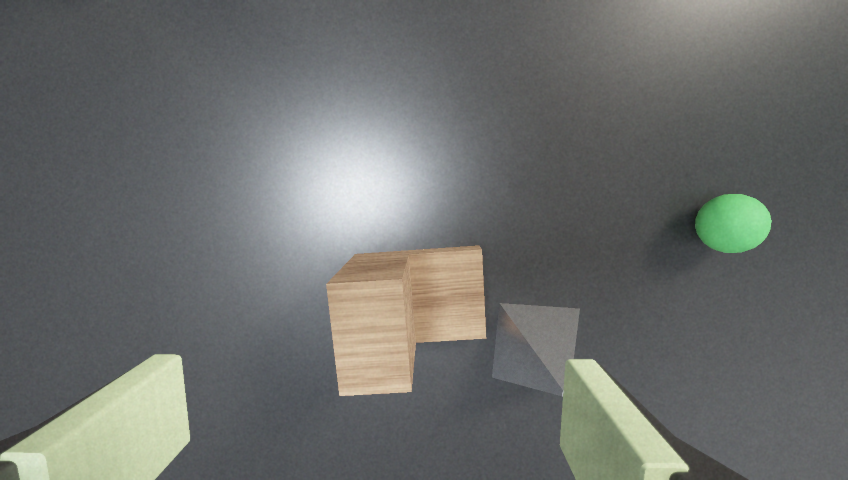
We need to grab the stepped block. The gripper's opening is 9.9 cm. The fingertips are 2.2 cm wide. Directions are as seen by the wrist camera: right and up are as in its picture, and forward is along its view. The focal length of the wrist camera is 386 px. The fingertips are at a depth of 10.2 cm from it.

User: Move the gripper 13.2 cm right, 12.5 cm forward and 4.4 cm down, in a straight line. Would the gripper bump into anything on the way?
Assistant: Yes.

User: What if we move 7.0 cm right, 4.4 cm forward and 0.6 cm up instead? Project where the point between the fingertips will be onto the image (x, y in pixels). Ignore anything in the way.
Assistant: (574, 335)

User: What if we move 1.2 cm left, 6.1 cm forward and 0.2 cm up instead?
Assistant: (364, 337)

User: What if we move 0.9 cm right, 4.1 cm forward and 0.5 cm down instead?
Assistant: (411, 367)

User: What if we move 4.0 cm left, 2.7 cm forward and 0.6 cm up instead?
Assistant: (263, 348)

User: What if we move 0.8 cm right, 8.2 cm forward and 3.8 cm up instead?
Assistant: (411, 248)

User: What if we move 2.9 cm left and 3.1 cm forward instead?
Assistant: (299, 363)

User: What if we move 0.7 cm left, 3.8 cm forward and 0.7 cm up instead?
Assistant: (367, 337)
